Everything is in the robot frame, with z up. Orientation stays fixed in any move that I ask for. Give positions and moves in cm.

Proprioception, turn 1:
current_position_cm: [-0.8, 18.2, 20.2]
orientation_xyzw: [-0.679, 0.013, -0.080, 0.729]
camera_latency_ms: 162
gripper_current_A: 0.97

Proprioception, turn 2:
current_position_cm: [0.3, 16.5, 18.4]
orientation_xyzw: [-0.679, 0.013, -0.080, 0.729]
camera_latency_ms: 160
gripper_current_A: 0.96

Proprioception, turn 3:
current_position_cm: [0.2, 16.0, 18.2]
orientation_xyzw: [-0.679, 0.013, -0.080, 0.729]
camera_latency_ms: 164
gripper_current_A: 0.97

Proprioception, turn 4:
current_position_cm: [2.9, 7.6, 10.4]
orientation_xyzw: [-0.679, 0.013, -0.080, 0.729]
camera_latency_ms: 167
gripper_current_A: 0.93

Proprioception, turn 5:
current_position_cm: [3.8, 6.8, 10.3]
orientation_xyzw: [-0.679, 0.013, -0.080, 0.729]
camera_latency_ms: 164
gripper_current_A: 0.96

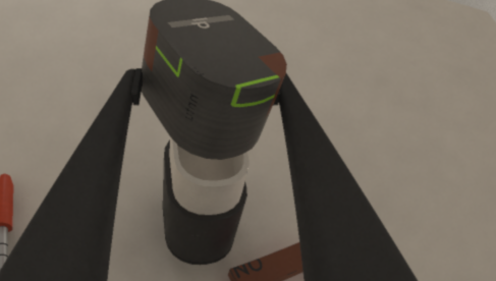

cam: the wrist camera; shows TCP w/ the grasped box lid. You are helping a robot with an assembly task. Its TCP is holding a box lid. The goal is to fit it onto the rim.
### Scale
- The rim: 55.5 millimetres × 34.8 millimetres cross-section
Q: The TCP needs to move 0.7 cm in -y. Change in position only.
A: [0.0, -0.7, 0.0]
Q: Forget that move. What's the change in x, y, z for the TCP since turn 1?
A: [4.6, -11.4, -9.9]
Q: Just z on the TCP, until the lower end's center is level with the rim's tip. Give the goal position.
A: [3.8, 6.8, 7.1]
